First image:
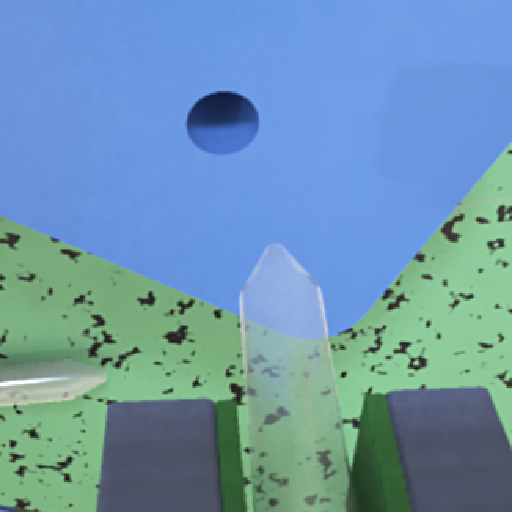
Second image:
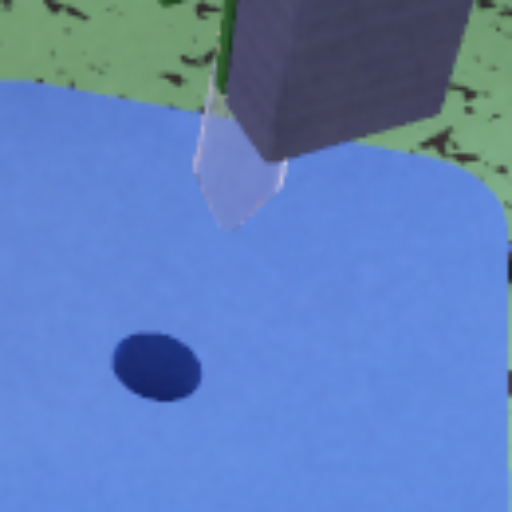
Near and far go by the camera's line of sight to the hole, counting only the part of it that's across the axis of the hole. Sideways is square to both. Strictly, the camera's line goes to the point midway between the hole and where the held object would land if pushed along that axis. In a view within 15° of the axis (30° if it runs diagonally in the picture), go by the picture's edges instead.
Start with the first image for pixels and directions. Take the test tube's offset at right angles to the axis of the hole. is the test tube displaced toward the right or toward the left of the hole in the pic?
toward the right
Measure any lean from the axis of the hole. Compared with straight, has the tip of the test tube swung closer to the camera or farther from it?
closer
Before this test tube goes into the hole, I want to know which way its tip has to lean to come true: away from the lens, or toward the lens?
Away from the lens
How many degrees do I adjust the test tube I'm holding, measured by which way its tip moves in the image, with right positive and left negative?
-2°
